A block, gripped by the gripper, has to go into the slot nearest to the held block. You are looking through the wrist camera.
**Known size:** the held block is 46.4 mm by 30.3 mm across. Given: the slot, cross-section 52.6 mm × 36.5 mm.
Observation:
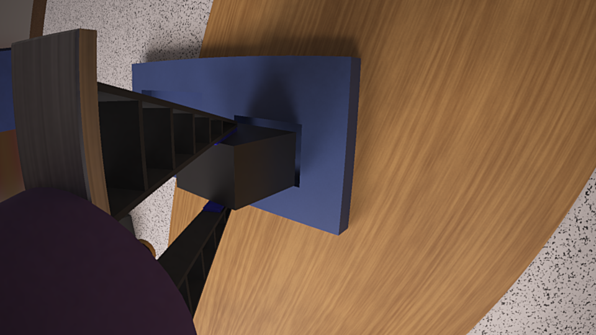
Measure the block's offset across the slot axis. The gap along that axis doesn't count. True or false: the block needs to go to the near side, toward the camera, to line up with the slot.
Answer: False
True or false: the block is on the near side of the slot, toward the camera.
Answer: True
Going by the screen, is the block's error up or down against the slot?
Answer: The error is down on the screen.
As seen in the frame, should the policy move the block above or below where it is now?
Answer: Above
